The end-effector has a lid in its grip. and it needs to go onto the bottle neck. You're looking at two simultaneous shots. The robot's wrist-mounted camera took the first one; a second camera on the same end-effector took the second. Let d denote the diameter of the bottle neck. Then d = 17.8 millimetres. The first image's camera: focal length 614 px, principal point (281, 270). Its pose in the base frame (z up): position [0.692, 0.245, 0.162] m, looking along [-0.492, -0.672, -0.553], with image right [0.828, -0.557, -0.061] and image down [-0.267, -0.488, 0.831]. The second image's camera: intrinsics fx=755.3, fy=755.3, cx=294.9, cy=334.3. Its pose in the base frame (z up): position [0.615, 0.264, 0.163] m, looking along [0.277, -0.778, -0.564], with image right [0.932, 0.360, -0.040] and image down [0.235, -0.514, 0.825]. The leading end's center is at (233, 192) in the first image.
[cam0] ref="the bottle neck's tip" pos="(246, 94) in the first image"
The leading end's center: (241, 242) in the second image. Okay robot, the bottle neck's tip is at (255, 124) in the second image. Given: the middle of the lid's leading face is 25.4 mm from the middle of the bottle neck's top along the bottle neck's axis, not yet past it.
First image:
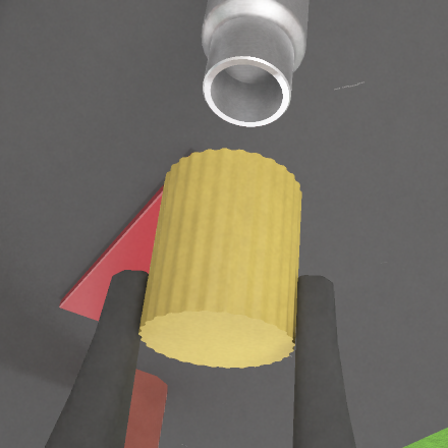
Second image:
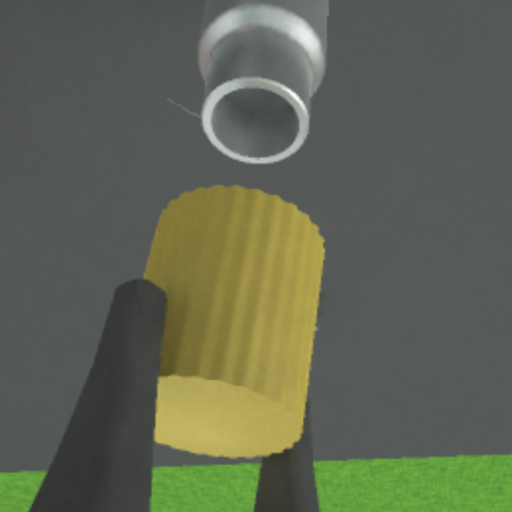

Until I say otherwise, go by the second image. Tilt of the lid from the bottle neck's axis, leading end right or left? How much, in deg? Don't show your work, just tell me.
right, 4°
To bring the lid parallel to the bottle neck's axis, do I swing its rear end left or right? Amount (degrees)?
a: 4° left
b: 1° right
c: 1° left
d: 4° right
d
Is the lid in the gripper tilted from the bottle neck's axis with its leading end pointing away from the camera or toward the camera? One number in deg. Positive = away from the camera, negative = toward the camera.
-4
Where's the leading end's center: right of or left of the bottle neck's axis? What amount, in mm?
left, 0.2 mm
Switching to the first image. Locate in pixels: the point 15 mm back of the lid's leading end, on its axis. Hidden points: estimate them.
(225, 266)
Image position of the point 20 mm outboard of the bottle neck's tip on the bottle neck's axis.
(236, 168)
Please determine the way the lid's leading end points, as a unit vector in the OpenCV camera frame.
[0.05, -0.88, 0.47]
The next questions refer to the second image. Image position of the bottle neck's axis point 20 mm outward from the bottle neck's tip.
(245, 213)
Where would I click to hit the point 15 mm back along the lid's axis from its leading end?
(224, 329)
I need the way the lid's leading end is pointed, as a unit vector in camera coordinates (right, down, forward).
[0.12, -0.86, 0.50]
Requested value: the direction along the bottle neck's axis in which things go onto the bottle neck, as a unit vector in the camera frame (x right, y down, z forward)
[0.04, -0.82, 0.56]
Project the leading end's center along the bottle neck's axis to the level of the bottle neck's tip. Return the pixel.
(253, 125)
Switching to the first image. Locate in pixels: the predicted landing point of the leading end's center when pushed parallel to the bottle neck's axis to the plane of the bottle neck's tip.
(246, 95)
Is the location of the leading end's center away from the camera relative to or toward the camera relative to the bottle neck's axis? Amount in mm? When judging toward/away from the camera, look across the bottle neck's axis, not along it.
away, 0.3 mm
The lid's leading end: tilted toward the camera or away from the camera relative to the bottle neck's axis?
toward
